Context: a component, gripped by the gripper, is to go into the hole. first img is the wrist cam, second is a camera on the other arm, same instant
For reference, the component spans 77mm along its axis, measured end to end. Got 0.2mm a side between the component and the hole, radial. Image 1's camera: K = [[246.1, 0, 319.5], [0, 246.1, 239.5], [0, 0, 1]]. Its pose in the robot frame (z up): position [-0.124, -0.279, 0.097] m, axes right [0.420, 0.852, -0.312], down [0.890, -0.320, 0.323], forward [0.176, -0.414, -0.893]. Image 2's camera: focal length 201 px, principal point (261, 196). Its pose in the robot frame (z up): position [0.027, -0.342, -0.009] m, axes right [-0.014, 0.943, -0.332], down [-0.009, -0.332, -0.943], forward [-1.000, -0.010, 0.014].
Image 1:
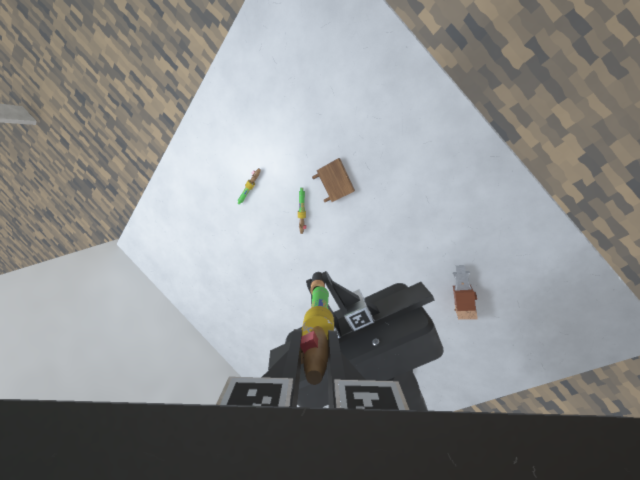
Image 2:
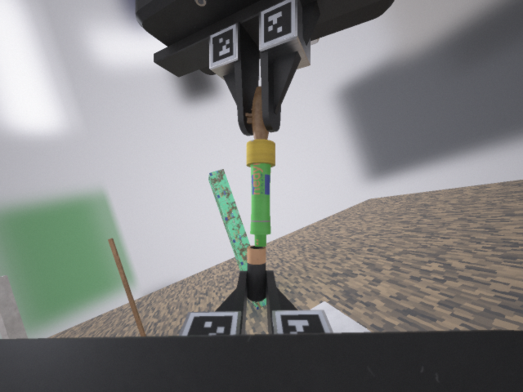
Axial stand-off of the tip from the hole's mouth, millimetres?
0.9 mm

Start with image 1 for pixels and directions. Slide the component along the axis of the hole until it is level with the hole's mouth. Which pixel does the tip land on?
(321, 290)

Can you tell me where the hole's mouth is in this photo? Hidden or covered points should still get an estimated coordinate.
(317, 290)

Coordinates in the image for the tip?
(321, 291)

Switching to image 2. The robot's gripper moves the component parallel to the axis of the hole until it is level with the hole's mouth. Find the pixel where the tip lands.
(260, 247)

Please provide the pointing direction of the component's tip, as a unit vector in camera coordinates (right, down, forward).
[0.00, 1.00, -0.06]

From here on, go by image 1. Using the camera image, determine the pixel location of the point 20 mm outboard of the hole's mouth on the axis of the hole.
(316, 305)

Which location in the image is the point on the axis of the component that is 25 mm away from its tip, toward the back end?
(319, 307)

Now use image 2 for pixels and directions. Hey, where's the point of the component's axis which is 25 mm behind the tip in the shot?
(260, 193)

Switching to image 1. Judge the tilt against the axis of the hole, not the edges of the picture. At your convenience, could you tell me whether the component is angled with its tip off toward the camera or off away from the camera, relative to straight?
Away

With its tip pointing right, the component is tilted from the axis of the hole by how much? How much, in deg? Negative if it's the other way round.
1

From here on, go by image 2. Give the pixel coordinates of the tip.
(260, 245)

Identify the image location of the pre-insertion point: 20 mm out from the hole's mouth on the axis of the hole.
(256, 205)

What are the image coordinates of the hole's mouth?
(256, 247)

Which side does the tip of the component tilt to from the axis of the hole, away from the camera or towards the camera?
towards

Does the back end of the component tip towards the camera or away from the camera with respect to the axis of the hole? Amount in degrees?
3° away

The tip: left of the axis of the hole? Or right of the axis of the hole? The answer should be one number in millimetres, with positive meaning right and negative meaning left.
1.9

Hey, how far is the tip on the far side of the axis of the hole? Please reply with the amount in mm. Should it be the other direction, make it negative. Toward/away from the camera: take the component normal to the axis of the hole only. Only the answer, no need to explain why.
-0.8

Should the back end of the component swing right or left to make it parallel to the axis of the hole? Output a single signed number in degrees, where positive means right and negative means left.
0

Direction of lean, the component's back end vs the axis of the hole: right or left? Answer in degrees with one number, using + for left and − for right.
0
